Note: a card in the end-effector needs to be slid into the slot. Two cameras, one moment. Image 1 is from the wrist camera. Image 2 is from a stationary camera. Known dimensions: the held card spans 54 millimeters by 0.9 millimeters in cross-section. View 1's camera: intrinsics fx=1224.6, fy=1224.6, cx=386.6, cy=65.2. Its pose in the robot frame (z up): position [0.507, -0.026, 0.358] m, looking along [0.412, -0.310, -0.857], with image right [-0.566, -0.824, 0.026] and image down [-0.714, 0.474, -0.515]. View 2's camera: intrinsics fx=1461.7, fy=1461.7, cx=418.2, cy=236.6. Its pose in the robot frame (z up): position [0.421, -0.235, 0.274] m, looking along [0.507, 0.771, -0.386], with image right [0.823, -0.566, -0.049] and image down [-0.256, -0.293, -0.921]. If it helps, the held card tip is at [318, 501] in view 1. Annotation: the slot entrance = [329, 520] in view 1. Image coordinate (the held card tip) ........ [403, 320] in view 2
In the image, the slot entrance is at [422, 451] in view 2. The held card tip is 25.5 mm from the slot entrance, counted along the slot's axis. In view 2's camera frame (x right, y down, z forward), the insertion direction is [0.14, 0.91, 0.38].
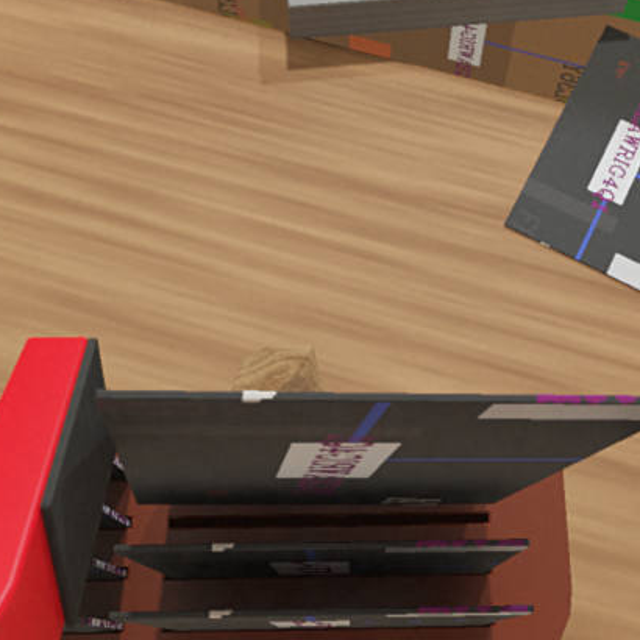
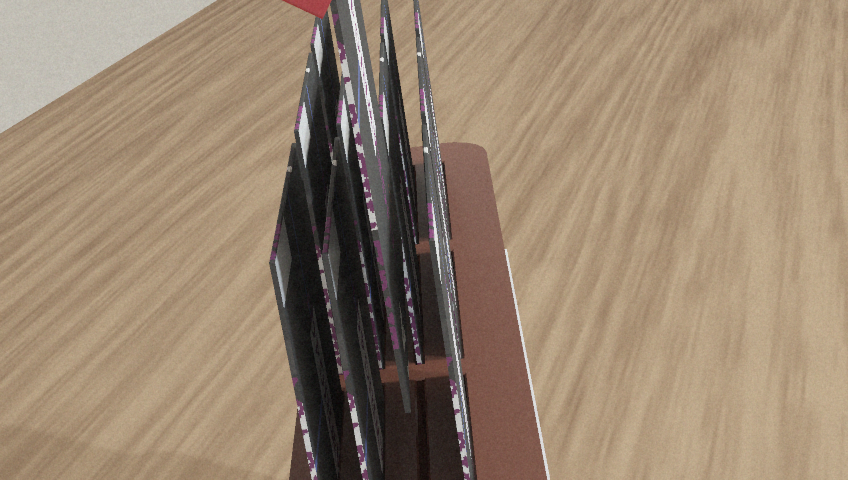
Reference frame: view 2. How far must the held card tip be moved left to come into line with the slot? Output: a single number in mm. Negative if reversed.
0.3
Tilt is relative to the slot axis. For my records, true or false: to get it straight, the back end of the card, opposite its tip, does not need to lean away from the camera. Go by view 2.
False
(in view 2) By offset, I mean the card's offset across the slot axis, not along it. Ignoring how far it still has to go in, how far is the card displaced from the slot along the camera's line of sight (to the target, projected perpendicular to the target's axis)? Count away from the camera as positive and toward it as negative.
+1.3 mm
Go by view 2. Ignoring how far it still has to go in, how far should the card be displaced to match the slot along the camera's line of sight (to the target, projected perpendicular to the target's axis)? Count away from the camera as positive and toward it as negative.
-1.3 mm
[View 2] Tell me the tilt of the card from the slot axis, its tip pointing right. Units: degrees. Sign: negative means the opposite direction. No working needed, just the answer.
1
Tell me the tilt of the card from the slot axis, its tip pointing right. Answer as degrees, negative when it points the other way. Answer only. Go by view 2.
1
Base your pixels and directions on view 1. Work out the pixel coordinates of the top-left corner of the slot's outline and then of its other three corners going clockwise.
[172, 517], [484, 513], [484, 523], [172, 527]
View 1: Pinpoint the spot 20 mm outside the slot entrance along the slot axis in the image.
[327, 507]
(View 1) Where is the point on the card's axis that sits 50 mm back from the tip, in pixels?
[356, 455]
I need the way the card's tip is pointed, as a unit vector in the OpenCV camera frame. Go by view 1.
[-0.14, 0.43, 0.89]
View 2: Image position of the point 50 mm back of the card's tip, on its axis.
[355, 52]
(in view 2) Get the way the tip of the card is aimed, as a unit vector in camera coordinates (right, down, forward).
[0.14, 0.86, 0.48]
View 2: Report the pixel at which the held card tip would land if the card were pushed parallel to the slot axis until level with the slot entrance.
[424, 447]
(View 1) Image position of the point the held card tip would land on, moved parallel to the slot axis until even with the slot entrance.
[321, 518]
